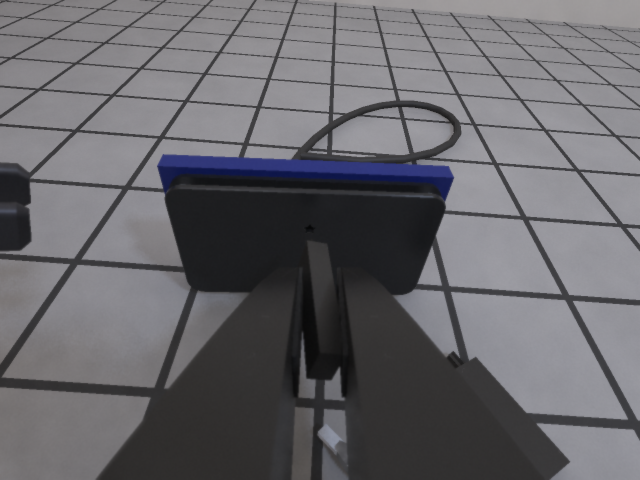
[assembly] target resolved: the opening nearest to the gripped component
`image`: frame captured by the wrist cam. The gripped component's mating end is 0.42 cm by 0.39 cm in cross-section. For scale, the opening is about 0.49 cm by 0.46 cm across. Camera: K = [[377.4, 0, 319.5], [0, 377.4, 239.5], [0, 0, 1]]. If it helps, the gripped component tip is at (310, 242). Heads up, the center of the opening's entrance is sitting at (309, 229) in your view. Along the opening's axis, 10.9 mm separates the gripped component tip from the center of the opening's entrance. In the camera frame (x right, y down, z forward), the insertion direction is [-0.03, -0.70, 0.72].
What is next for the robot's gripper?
Swing the gripped component's rear end 4 degrees left and 4 degrees away from the camera, pivoting on its leading end. Turn it 14 degrees counterclockwise, as seen from its rear end. Move the gripped component 3.7 mm away from the camera. Then slide it straight in.
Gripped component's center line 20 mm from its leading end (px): (315, 285)
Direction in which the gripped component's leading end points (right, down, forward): [-0.10, -0.65, 0.76]
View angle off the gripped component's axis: 41 degrees
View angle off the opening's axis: 43 degrees
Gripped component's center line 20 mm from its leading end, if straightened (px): (311, 288)
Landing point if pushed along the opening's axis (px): (310, 222)
